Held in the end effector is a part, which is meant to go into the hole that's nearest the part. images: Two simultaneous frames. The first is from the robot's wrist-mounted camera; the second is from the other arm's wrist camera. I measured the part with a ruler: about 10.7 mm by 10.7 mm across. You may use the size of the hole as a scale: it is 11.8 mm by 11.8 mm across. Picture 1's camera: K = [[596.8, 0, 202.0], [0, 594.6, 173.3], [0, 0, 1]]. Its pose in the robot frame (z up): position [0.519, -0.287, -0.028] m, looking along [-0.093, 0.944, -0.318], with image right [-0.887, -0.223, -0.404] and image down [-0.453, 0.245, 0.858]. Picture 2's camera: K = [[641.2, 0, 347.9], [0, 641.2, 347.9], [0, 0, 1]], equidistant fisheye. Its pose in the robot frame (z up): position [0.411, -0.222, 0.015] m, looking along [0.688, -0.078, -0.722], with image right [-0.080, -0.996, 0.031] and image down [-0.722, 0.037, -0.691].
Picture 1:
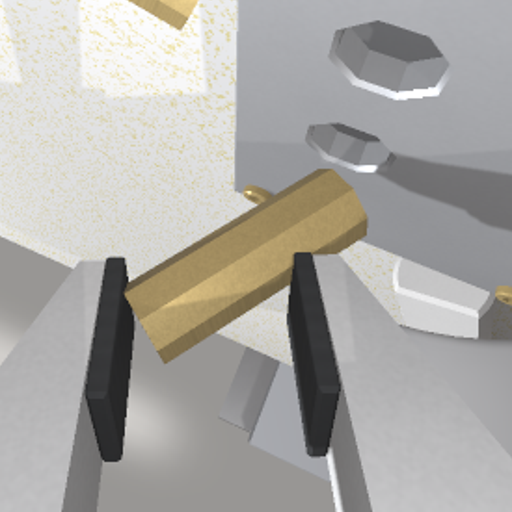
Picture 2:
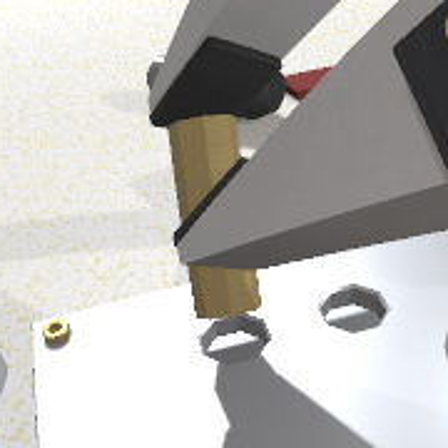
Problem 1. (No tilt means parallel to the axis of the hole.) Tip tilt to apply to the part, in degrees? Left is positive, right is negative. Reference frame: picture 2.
+1.7°

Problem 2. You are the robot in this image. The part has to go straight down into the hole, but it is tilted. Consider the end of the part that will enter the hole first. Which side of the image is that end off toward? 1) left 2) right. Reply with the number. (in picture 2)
2

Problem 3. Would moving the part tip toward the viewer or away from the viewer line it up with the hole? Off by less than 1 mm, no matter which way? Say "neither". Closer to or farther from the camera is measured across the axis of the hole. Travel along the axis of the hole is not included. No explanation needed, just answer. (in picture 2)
Away

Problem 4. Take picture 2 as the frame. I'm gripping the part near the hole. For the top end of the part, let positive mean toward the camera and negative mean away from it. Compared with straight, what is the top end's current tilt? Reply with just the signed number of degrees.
-34.2

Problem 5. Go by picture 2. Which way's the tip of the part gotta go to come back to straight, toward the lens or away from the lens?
Away

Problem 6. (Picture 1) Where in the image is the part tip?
(342, 201)

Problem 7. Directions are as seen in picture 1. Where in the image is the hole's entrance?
(348, 148)

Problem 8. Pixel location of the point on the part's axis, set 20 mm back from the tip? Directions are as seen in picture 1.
(224, 274)

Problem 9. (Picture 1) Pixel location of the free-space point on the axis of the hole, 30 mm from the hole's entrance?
(273, 342)

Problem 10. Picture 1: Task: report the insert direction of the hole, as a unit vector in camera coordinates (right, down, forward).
[0.40, -0.86, 0.32]

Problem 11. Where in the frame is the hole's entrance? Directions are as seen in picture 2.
(234, 336)

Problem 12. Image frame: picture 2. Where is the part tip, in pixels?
(229, 312)

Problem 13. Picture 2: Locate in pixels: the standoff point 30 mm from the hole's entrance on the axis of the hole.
(216, 197)

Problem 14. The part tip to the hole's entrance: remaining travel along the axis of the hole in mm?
8 mm

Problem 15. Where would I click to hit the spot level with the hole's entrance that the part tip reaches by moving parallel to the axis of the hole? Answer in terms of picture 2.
(233, 344)

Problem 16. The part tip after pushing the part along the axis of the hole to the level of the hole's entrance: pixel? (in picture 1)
(359, 154)

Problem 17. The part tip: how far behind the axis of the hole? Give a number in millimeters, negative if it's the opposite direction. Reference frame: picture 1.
1

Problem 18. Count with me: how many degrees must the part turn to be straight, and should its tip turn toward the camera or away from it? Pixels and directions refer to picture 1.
5.3 degrees, toward the camera.

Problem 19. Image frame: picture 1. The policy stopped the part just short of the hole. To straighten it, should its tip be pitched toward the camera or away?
Its tip should be pitched toward the camera.

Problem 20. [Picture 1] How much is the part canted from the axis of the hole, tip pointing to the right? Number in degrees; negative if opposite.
33.9

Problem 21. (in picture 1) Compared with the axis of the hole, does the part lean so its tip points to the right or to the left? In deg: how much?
33.9° right
